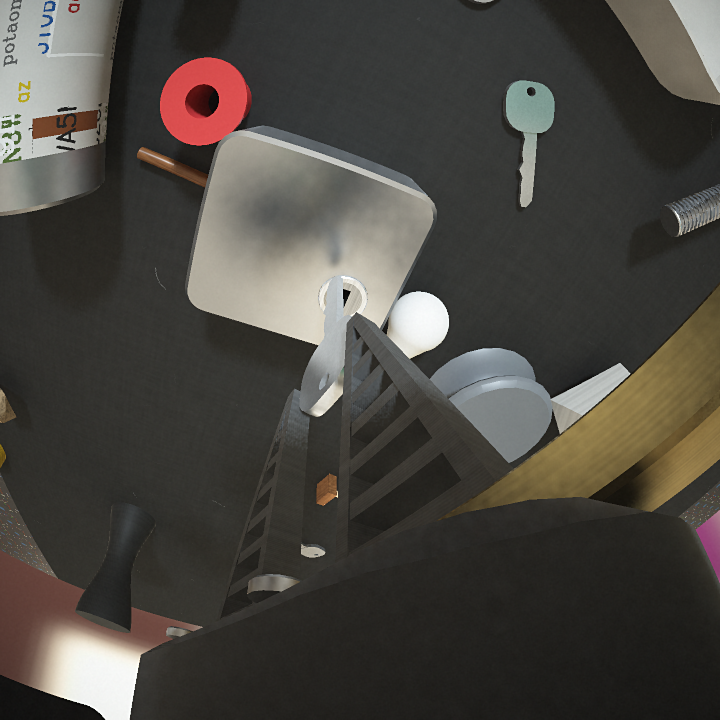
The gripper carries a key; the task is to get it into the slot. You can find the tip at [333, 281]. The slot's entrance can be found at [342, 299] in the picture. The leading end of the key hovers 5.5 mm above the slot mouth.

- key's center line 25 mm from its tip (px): [332, 322]
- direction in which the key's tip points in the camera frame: [-0.04, -0.60, 0.80]
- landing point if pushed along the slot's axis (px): [334, 274]

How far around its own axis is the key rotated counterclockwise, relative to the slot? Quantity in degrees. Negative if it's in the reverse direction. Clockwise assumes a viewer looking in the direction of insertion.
-13.6

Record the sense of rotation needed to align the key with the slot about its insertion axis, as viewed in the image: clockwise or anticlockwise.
anticlockwise

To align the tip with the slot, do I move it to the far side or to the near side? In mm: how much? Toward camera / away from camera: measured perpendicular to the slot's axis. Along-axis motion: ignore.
9.4 mm to the far side

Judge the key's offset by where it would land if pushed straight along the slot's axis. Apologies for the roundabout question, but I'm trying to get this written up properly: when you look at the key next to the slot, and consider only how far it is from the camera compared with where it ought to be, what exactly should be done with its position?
Move it farther from the camera

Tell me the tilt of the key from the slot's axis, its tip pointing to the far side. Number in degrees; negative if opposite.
0.0

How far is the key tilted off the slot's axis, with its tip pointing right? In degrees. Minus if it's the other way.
0.0

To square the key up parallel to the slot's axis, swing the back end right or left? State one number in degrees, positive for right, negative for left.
0.0
